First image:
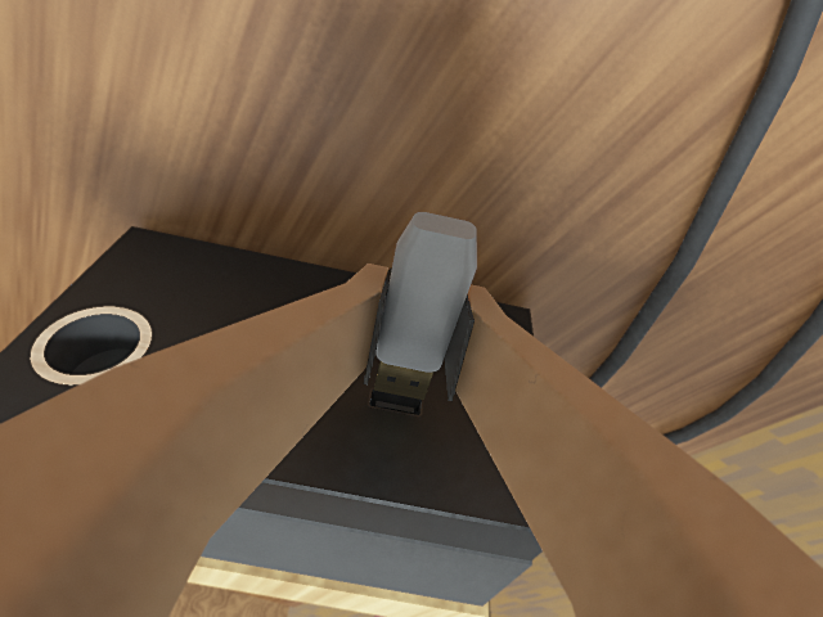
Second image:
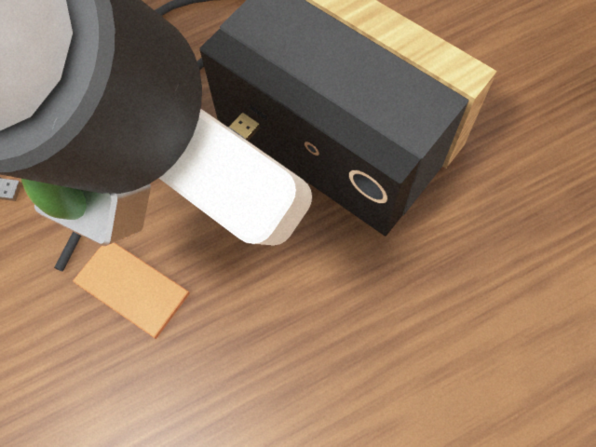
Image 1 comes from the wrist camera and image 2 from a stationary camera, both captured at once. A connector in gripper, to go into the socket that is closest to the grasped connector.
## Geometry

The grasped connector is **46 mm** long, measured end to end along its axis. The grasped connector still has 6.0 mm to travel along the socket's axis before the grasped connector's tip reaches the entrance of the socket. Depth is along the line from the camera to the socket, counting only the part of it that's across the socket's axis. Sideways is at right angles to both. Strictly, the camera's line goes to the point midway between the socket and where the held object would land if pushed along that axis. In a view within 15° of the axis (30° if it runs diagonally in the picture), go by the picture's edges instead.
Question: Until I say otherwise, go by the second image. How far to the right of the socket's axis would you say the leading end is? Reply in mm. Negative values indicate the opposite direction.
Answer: -0.1
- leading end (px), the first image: (400, 388)
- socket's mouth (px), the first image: (396, 401)
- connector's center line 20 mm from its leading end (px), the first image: (415, 331)
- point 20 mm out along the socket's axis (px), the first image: (410, 349)
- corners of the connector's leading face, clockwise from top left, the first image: (376, 375), (425, 385), (424, 400), (373, 390)
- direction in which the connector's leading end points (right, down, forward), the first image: [-0.18, 0.70, 0.69]
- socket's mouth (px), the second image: (258, 112)
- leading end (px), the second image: (251, 120)
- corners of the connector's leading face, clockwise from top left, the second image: (242, 112), (259, 123), (260, 128), (243, 116)
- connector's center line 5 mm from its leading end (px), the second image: (245, 126)
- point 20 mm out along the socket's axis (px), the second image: (234, 137)
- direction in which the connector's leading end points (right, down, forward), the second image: [0.62, -0.73, 0.29]
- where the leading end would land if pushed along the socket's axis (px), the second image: (258, 112)
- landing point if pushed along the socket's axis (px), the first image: (396, 402)
